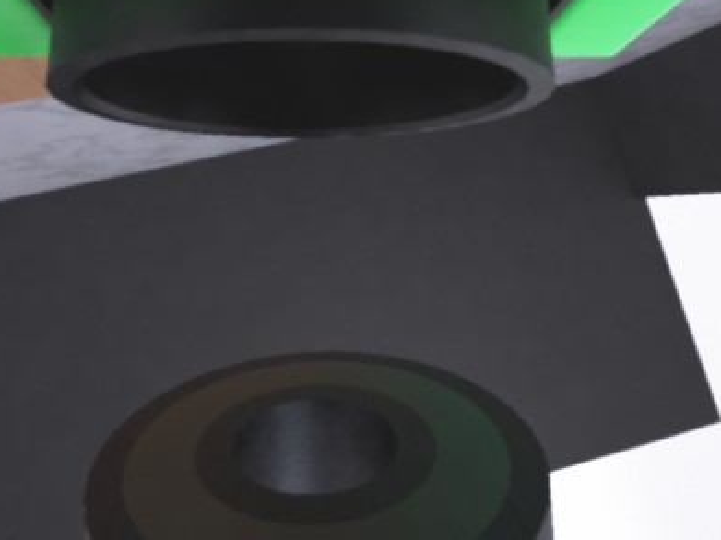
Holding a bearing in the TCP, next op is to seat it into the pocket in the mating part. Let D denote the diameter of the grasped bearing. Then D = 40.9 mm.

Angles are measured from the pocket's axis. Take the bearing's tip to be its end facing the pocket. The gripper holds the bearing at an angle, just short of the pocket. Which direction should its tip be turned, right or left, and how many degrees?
Right, 3 degrees

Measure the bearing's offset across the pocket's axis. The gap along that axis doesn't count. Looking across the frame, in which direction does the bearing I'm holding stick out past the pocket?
To the right.

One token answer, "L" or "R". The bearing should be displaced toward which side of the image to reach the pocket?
L

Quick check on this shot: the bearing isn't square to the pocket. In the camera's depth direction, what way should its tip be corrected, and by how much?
Away from the camera, 9°

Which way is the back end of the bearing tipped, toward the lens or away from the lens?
Away from the lens

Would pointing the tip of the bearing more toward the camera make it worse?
Yes

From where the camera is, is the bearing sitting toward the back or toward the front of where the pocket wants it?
back

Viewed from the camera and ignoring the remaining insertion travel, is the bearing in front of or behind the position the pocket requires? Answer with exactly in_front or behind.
behind
